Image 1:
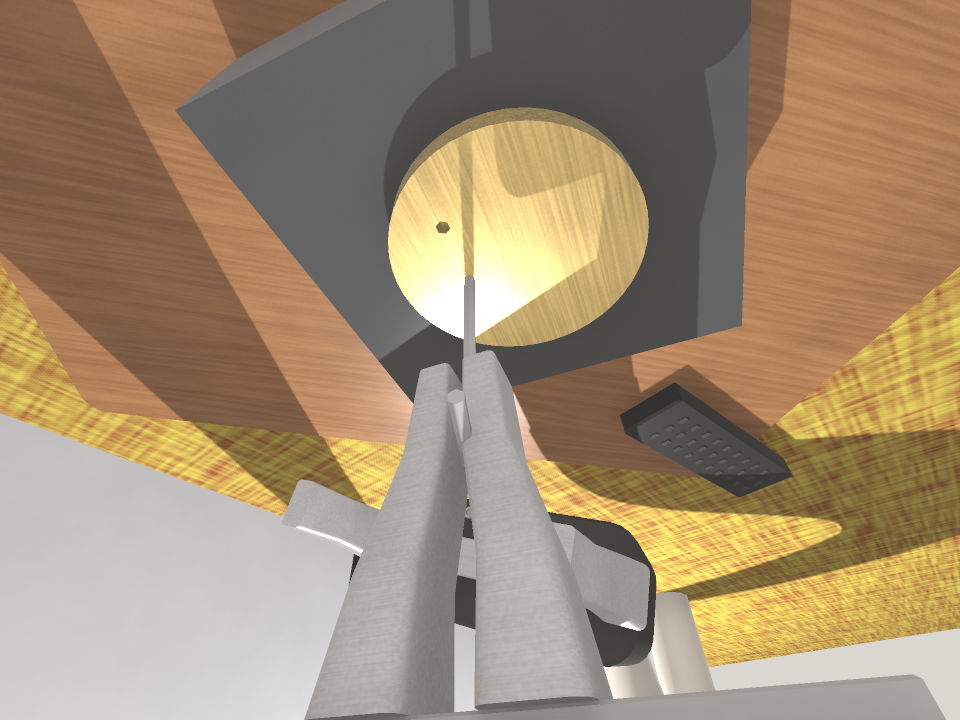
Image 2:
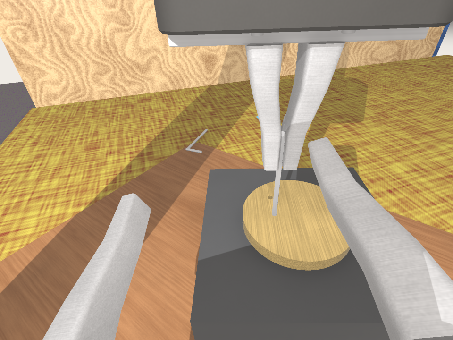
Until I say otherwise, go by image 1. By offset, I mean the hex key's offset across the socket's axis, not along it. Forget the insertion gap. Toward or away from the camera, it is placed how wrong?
Too far away from the camera
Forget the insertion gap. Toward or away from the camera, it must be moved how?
Toward the camera
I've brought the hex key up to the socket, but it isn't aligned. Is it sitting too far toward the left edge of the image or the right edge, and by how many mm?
The right edge, 8.1 mm
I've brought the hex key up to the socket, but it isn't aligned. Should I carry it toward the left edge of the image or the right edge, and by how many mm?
The left edge, 8.1 mm
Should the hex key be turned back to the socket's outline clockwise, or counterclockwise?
counterclockwise
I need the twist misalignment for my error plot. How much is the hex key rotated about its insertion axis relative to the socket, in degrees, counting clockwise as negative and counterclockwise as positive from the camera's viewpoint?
-16°
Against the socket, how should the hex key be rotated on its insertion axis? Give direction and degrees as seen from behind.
Anticlockwise 16°
